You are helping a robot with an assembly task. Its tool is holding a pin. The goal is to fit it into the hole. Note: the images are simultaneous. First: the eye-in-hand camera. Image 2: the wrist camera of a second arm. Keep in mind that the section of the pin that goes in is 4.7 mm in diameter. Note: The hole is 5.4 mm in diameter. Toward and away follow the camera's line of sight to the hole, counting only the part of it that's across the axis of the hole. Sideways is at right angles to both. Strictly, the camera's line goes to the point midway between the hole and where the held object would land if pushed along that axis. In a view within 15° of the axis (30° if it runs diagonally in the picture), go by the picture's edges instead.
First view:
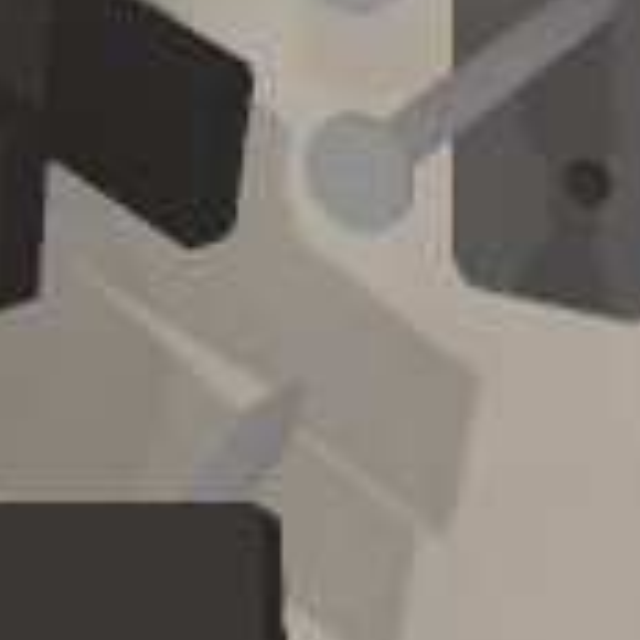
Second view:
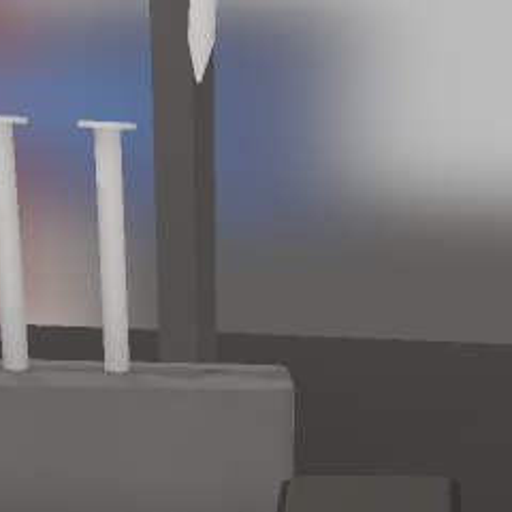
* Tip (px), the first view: (299, 383)
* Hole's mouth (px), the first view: (587, 183)
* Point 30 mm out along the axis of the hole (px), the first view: (446, 303)
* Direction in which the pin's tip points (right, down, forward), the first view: [0.41, -0.62, 0.67]
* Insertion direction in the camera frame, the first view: [0.55, -0.52, 0.65]
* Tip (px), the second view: (198, 82)
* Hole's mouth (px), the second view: (215, 371)
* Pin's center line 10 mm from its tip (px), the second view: (201, 23)
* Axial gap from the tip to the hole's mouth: 53 mm
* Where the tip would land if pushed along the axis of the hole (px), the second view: (202, 372)
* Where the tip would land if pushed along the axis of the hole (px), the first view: (571, 157)
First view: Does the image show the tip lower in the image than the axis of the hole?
No
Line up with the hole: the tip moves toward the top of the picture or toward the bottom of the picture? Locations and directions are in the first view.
Down
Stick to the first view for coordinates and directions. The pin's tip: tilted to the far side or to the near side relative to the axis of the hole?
Far side
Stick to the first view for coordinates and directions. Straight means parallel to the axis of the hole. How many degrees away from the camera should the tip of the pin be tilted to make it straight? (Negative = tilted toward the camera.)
-3°
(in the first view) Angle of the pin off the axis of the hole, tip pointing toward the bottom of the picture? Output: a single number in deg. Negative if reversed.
-9
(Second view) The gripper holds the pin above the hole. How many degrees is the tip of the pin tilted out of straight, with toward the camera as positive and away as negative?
+9°
